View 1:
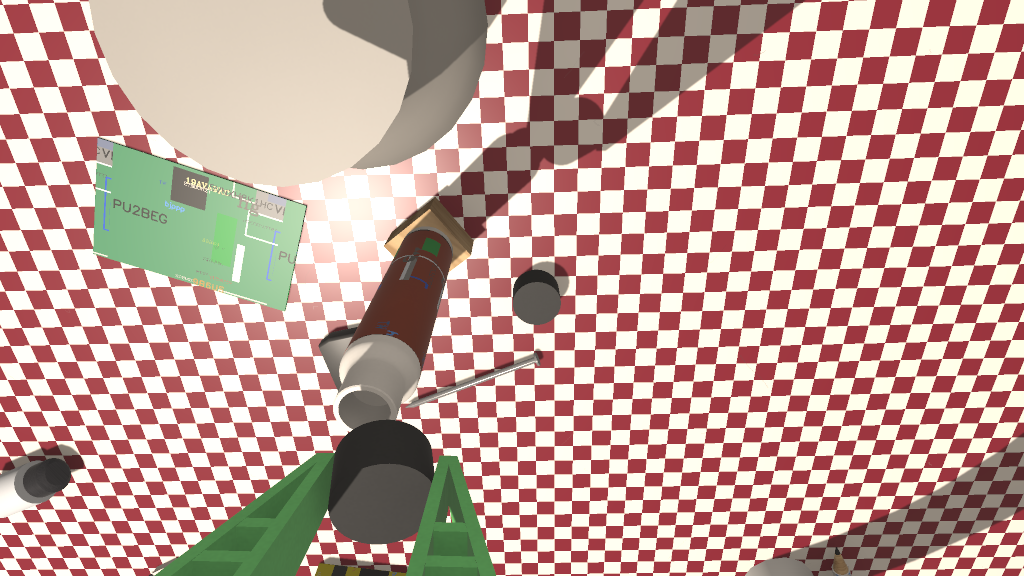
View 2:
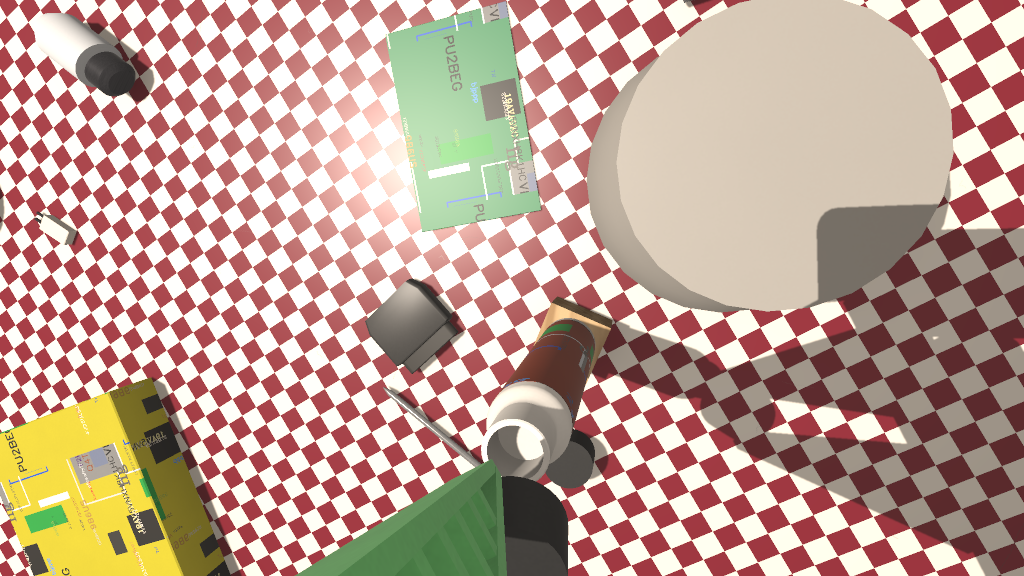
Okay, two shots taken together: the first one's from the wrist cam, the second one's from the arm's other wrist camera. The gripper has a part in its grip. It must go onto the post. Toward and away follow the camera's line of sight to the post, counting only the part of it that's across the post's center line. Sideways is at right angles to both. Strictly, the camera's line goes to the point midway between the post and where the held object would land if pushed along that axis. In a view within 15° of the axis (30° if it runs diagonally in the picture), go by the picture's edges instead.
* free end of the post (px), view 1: (364, 412)
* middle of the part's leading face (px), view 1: (384, 457)
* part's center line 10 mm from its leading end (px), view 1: (383, 491)
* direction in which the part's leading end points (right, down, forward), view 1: [-0.19, -0.41, 0.89]
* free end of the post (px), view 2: (514, 453)
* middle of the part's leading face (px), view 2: (514, 520)
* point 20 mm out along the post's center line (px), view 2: (492, 498)
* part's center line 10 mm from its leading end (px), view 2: (508, 560)
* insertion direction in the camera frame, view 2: [0.22, -0.12, 0.97]
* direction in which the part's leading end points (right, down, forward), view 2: [0.11, -0.30, 0.95]
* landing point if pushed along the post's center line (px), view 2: (527, 485)
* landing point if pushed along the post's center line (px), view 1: (396, 415)
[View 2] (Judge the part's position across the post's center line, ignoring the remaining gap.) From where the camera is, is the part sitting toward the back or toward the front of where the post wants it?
back
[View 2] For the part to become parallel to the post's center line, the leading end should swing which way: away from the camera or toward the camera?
away
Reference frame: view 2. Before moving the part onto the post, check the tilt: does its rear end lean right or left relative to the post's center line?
right
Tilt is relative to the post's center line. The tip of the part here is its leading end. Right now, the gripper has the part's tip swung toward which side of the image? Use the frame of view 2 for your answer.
Left
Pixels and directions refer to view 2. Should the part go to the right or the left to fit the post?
It should go to the left.
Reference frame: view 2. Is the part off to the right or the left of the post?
It's off to the right.
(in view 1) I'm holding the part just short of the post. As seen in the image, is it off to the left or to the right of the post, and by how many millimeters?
To the right, 7.5 mm
